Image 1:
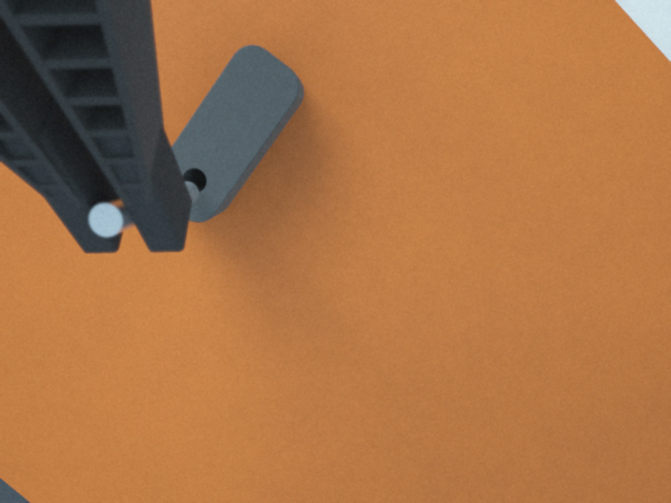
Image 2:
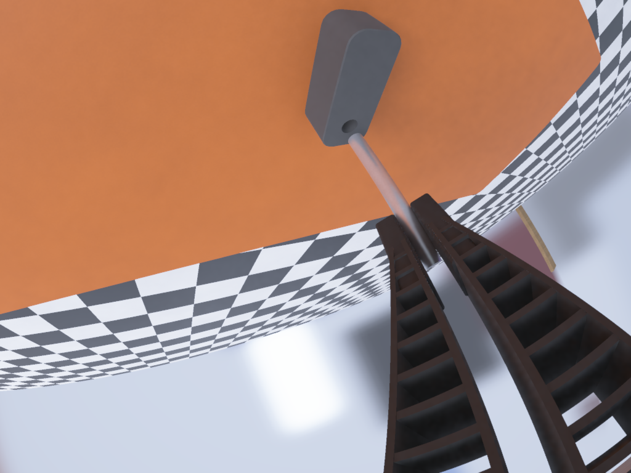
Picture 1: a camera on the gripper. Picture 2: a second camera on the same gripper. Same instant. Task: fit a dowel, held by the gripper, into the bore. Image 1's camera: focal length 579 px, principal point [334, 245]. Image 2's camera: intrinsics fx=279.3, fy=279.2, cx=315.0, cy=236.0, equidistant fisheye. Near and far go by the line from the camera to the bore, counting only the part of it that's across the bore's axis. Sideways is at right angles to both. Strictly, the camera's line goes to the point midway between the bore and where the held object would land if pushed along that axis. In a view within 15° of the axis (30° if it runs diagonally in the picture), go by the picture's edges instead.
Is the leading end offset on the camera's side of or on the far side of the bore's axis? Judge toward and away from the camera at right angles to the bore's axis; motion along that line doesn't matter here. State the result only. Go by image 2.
far side
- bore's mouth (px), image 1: [194, 180]
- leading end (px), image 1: [187, 192]
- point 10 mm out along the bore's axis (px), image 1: [185, 182]
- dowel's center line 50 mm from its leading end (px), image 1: [125, 213]
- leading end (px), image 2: [355, 138]
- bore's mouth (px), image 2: [349, 126]
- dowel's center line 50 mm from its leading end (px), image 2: [419, 238]
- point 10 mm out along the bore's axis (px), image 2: [361, 142]
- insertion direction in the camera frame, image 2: [-0.40, -0.84, 0.37]
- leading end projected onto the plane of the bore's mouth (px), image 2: [350, 131]
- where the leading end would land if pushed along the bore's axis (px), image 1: [191, 191]
